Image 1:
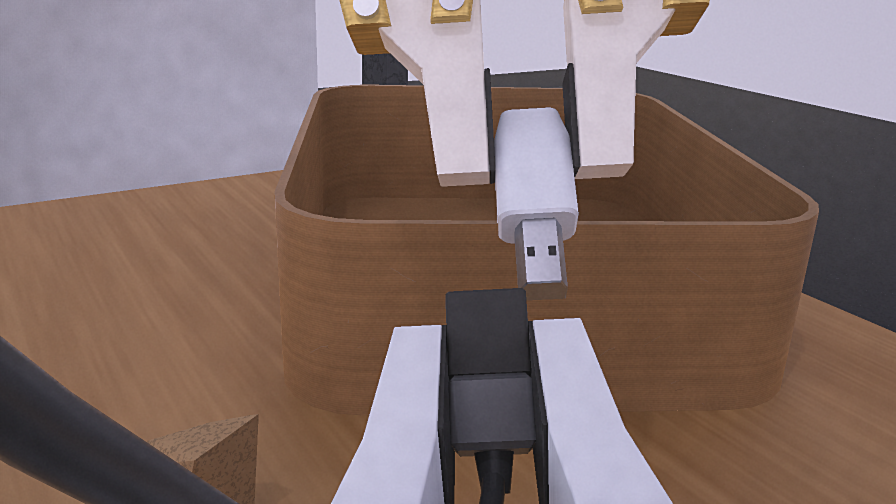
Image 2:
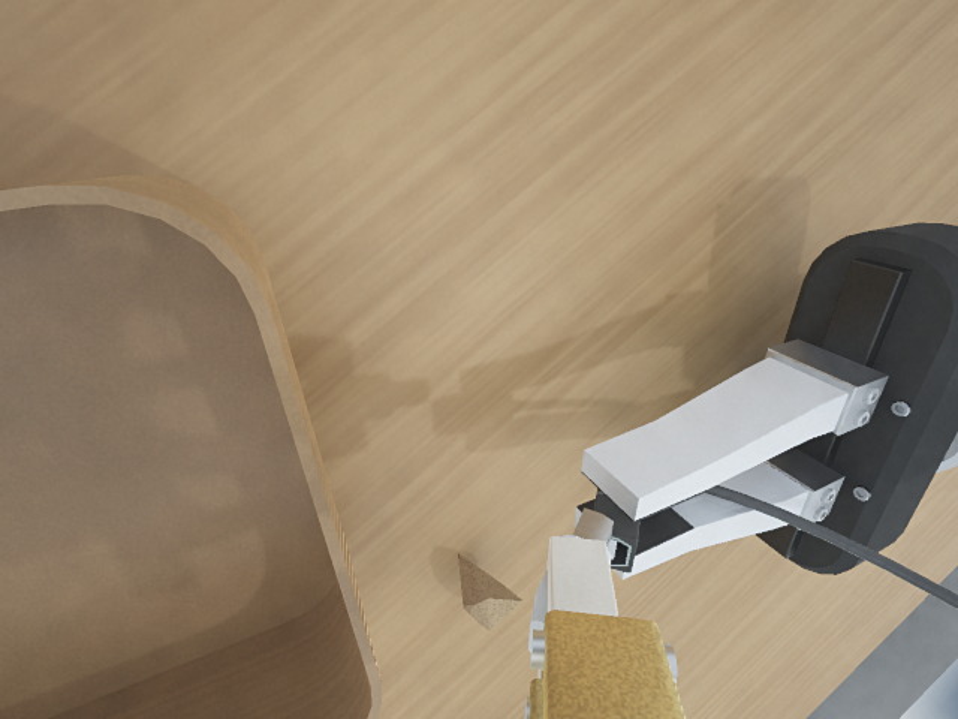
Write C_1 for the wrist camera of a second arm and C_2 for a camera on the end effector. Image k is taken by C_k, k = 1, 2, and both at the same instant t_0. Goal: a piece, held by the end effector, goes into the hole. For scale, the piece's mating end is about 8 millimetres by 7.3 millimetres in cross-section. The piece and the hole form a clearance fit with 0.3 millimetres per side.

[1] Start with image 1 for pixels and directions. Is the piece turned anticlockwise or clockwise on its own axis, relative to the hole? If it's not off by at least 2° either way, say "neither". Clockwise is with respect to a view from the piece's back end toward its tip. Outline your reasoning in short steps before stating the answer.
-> Across its tip, its midline runs from (519, 292) to (567, 290)
Matched to the hole, that would run from (519, 292) to (567, 290)
So it's rolled about 0°
Final answer: neither

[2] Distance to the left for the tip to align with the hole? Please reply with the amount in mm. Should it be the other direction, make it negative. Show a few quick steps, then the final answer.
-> Tip at (543, 291), hole at (485, 299)
Gap along the axis ≈ 2.0 mm
Pushed straight in, it lands at (544, 303)
Its miss has a component of 58.1 px to the right
Scale that way ≈ 6.16 px/mm
Offset = 58.1 / 6.16 = 9.4 mm
Final answer: 9.4

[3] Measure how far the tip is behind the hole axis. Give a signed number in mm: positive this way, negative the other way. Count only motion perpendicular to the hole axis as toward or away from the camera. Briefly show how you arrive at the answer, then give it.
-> Image 1: tip at (543, 291), hole at (485, 299)
Image 2: tip at (597, 524), hole at (610, 551)
Let g be the gap along the axis, d the offset away from image 1's camera, and s the offset to the right in image 1
s ≈ 9.4 mm
In image 1 it looks 0.8 mm out along the axis: 0.96 g - 0.27 d + 0.01 s = 0.8
In image 2 it looks -3.8 mm across the axis (right is positive): -1.0 d + 0.07 s = -3.8
Solving: g = 2.0 mm, d = 4.5 mm
Final answer: 4.5

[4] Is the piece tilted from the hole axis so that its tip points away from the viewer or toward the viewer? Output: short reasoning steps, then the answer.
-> Tip at (543, 291)
30 mm back along its center line: (530, 141)
If it were straight, that would be at (530, 130)
The difference has a component of 10.1 px away from the viewer
At about 2.56 px/mm, that's 10.1 / 2.56 = 3.9 mm
Its back end leans asin(3.9 / 30) = 7° that way, so its tip points toward the viewer
Final answer: Toward

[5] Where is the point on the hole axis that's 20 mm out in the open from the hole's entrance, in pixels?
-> (479, 185)

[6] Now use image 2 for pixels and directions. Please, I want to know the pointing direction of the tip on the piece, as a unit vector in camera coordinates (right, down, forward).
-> [0.44, -0.41, 0.80]

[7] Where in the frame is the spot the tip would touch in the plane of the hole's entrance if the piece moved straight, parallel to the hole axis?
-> (598, 518)

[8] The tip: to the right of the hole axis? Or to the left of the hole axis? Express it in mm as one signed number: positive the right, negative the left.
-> -4.0

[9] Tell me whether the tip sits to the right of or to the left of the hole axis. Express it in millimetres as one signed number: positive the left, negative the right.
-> 4.0
